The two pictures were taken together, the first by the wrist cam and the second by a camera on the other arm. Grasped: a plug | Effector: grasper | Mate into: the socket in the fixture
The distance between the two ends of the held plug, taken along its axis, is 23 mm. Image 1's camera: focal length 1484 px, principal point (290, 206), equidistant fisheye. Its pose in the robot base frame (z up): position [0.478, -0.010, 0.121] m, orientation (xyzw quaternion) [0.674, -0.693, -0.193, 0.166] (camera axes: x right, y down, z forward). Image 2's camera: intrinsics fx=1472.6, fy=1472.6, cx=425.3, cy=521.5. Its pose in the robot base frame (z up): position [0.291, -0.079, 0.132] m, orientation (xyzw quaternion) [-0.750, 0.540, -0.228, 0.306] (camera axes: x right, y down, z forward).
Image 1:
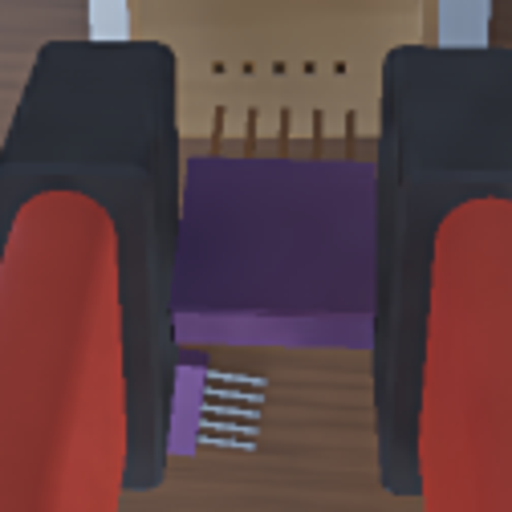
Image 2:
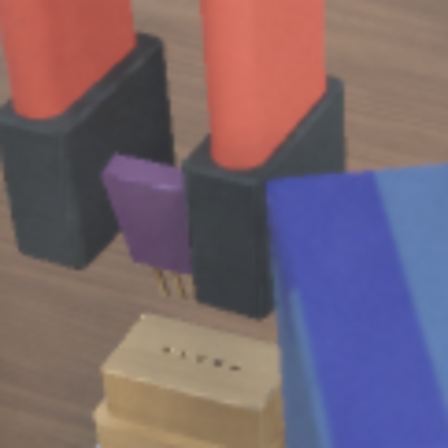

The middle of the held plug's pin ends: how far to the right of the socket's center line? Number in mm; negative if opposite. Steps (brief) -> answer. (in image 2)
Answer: Tip at (200, 303), socket at (200, 358)
Gap along the axis ≈ 9.0 mm
Pushed straight in, it lands at (207, 358)
Its miss has a component of 6.8 px to the right
Scale that way ≈ 7.61 px/mm
Offset = 6.8 / 7.61 = 0.9 mm
So: 0.9
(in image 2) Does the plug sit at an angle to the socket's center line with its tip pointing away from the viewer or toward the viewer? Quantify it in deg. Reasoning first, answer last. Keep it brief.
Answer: Tip at (200, 303)
20 mm back along its center line: (164, 191)
If it were straight, that would be at (184, 166)
The difference has a component of 18.6 px toward the viewer
At about 4.6 px/mm, that's 18.6 / 4.6 = 4.0 mm
Its back end leans asin(4.0 / 20) = 12° that way, so its tip points away from the viewer
So: away, 12 deg
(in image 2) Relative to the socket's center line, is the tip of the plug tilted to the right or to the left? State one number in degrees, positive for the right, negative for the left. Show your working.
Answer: Tip at (200, 303)
20 mm back along its center line: (164, 191)
If it were straight, that would be at (184, 166)
The difference has a component of 22.3 px to the left
At about 8.57 px/mm, that's 22.3 / 8.57 = 2.6 mm
Its back end leans asin(2.6 / 20) = 7° that way, so its tip points to the right
So: 7
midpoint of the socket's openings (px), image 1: (279, 68)
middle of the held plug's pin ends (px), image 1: (285, 111)
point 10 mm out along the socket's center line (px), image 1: (274, 121)
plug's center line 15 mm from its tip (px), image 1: (277, 248)
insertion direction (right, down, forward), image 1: [0.03, -0.49, 0.87]
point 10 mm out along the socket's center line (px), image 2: (193, 296)
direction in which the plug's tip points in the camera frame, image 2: [0.08, 0.53, 0.85]
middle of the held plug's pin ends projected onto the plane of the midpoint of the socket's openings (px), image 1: (289, 64)
